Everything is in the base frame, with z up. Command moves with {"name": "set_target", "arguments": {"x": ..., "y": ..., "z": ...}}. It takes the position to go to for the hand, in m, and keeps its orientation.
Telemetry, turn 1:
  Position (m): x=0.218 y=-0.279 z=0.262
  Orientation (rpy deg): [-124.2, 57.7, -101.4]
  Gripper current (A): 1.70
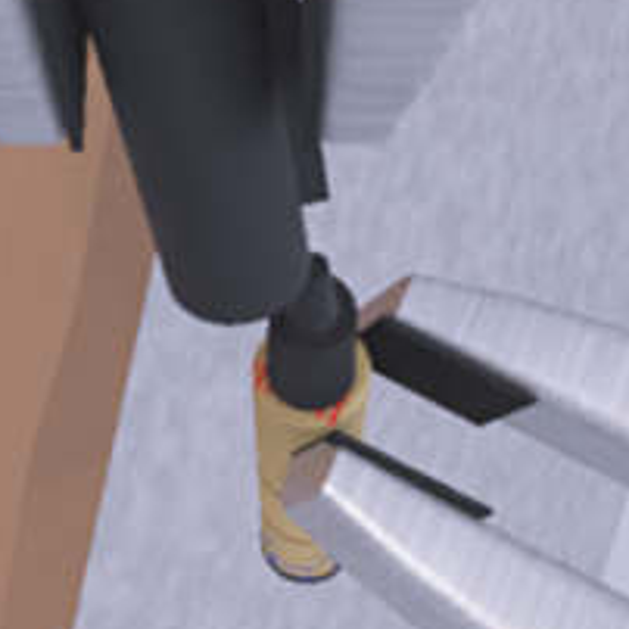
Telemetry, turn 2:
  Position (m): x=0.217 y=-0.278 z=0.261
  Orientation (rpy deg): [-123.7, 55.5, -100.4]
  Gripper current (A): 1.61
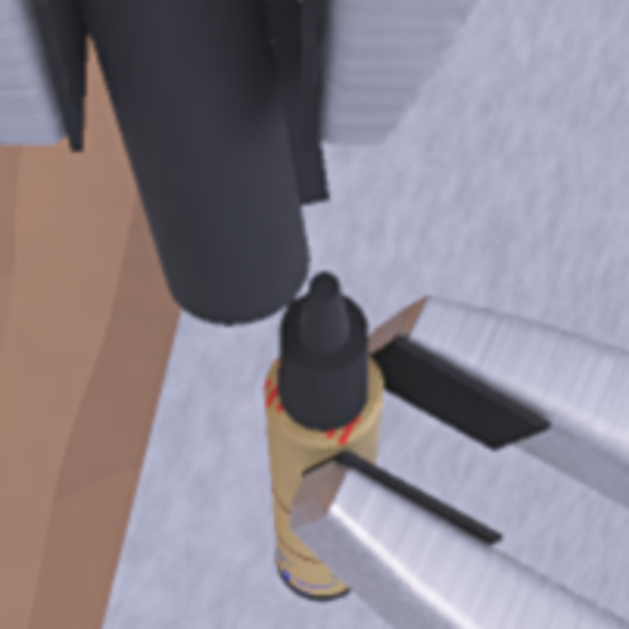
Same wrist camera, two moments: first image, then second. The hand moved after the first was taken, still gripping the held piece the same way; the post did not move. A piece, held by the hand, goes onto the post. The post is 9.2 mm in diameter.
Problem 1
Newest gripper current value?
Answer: 1.61 A
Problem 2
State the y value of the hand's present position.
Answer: -0.278
